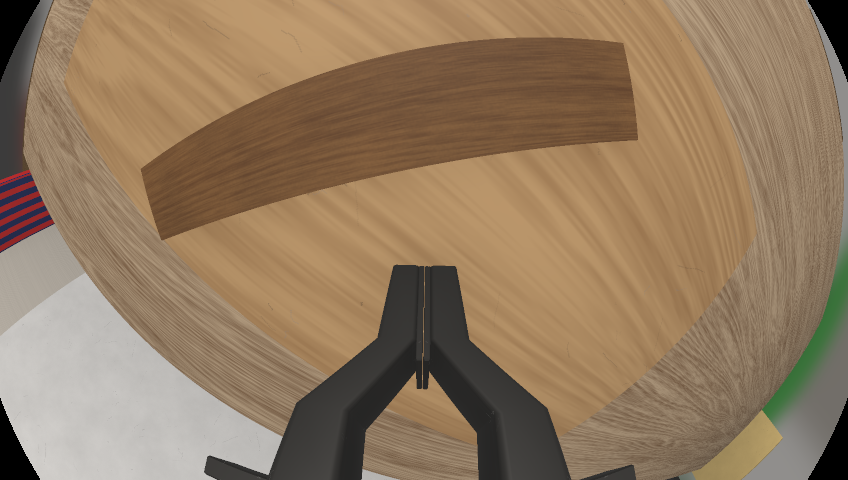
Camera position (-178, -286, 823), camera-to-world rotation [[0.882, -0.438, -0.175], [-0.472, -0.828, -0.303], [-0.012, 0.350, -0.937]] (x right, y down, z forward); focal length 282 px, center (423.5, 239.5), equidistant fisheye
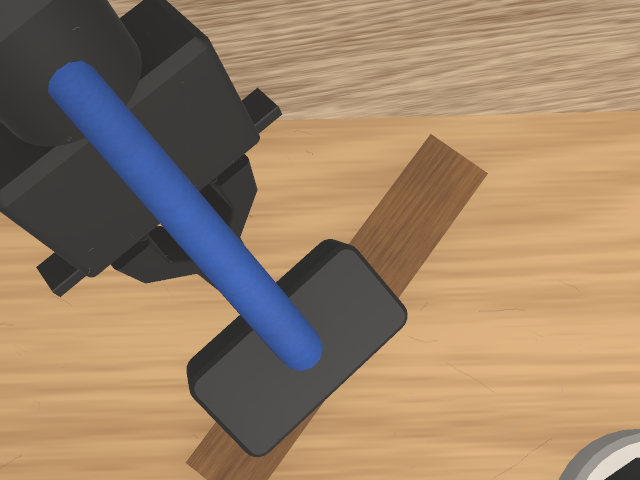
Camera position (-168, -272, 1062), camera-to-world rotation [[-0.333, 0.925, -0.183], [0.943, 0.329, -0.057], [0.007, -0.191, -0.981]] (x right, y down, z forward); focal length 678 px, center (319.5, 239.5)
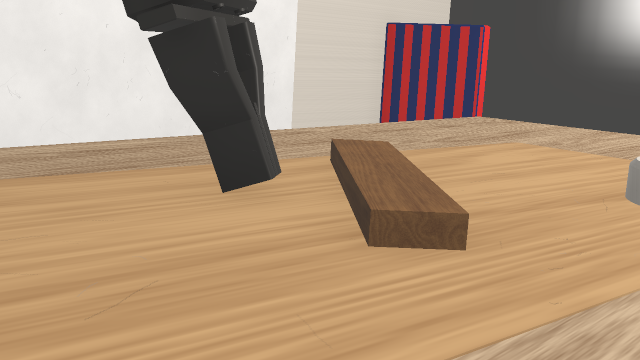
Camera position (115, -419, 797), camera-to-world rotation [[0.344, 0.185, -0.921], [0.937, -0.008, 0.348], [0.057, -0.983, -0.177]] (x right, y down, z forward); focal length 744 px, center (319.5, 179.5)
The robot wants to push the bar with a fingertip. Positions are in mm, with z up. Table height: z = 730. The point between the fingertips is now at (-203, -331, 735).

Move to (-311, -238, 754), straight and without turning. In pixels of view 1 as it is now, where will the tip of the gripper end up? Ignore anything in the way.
(119, 228)

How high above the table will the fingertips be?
24 mm

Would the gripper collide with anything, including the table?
No
